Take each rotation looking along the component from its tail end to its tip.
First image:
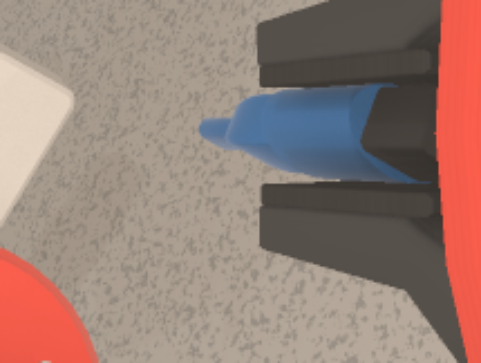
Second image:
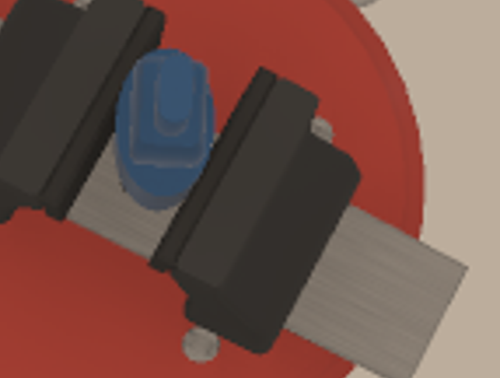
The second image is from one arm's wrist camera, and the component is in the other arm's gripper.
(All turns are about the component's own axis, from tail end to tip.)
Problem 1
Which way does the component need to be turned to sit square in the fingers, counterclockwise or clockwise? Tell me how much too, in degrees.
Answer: Counterclockwise, 25.3 degrees
